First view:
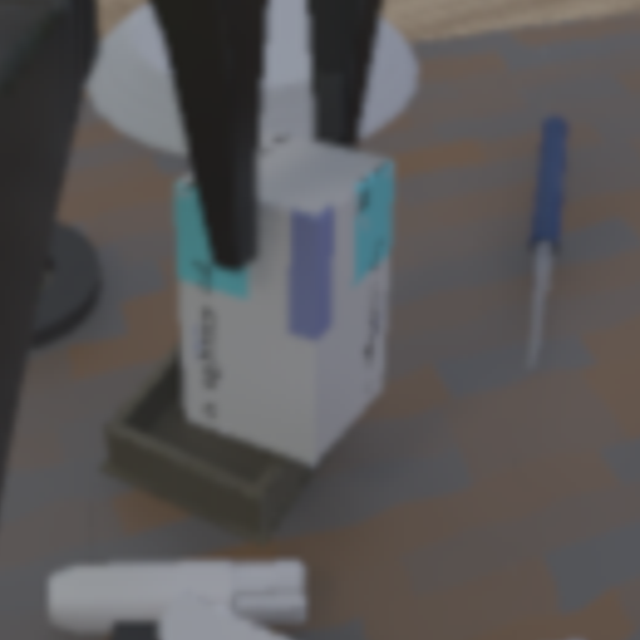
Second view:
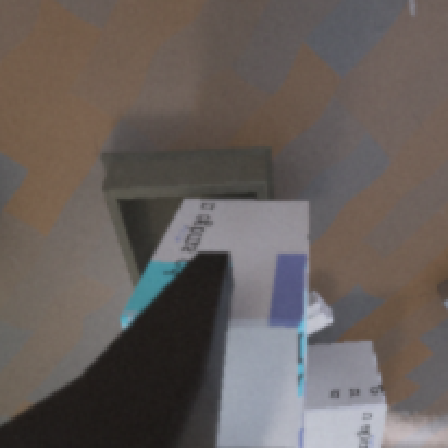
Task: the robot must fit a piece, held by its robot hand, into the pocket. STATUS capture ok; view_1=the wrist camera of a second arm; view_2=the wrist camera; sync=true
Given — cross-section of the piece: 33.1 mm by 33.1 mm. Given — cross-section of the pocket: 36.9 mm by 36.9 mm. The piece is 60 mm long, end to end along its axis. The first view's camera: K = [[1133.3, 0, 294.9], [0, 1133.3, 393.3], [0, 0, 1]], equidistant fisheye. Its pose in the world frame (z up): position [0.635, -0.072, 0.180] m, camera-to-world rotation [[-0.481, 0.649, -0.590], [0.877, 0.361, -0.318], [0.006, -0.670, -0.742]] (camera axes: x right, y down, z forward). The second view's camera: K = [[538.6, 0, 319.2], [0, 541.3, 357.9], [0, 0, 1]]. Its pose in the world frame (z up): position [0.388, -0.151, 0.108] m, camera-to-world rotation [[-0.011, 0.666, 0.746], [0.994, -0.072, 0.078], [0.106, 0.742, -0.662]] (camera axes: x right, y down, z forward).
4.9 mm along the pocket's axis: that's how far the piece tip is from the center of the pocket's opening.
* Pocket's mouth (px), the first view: [227, 401]
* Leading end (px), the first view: [285, 407]
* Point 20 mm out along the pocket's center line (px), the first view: [223, 342]
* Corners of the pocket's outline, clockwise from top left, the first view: [202, 327], [331, 379], [255, 484], [120, 423]
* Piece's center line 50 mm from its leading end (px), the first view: [286, 212]
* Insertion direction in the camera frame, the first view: [-0.01, 0.67, 0.74]
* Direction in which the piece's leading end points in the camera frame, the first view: [-0.01, 0.82, 0.57]
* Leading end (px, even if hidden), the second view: [250, 255]
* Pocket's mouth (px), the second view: [198, 252]
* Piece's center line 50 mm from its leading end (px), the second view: [226, 361]
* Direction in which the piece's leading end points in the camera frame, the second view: [0.00, -0.60, 0.80]
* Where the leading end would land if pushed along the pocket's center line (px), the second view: [250, 245]
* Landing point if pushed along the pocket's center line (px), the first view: [285, 420]
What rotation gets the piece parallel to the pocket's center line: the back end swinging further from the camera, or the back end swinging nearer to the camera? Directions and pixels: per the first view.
Nearer
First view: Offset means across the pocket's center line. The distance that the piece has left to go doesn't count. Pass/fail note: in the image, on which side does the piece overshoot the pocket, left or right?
Right
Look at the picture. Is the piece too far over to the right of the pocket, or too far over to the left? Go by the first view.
right
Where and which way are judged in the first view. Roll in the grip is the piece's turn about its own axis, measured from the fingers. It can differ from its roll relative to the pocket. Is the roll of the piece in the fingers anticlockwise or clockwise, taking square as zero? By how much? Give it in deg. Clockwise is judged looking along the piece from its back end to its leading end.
Clockwise, 1.1°
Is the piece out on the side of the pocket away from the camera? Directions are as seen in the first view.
No
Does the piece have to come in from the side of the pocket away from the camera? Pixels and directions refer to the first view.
No
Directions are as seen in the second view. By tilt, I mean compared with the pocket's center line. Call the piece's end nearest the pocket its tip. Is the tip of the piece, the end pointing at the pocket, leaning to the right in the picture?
Yes
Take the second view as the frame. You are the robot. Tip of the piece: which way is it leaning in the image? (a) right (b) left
a
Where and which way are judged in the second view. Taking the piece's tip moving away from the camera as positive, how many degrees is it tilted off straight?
10.5°
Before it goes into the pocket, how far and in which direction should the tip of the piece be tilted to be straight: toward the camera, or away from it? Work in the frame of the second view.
10.5° toward the camera
